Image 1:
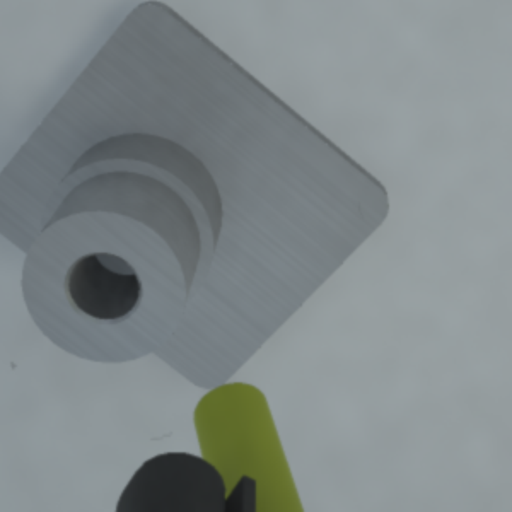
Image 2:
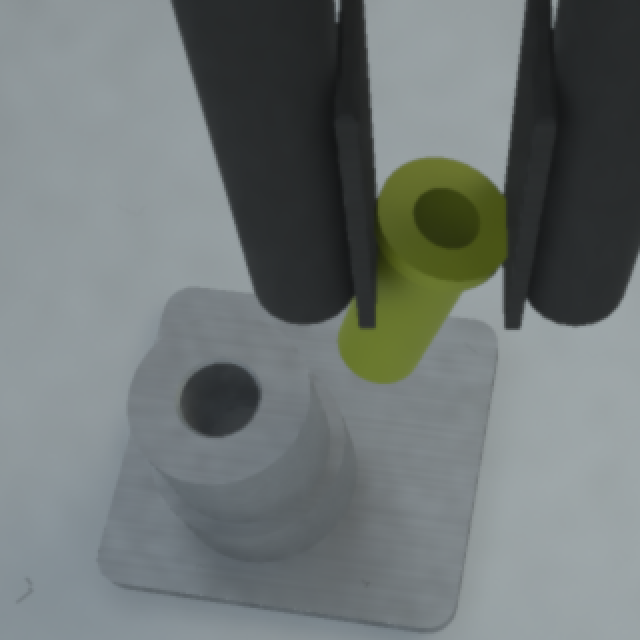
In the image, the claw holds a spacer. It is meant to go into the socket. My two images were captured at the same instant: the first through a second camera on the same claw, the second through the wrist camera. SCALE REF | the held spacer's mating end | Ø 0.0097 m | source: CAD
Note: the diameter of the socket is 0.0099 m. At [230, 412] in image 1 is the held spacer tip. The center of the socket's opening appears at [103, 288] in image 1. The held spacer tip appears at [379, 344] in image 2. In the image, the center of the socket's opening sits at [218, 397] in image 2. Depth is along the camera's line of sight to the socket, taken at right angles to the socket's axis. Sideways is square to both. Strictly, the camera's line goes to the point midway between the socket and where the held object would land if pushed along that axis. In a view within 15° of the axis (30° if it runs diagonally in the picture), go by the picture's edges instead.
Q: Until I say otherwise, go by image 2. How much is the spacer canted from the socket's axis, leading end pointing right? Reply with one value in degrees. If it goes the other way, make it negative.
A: -18.4
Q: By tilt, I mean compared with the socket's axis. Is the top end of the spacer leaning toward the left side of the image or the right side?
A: Right side
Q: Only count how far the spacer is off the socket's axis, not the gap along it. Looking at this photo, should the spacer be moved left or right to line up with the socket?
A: It should be moved left.
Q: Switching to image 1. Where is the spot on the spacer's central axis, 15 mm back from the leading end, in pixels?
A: [257, 506]
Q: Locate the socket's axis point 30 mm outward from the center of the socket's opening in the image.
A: [40, 416]
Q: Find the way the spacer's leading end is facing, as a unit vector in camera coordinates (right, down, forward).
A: [-0.21, -0.43, 0.88]
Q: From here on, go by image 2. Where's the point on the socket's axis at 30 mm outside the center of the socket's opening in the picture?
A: [142, 274]
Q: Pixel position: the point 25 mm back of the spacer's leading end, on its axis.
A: [441, 228]
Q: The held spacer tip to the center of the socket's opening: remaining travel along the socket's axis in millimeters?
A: 12 mm
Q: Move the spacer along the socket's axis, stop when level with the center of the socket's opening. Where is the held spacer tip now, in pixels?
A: [390, 388]
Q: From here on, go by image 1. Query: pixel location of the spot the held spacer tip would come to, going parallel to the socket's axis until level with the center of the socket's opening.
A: [239, 362]
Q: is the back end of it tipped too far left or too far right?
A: right
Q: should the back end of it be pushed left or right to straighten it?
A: left
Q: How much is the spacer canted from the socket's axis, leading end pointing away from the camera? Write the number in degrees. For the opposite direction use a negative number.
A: -4.7
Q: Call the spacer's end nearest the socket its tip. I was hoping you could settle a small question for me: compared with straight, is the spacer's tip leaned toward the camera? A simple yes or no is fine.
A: Yes
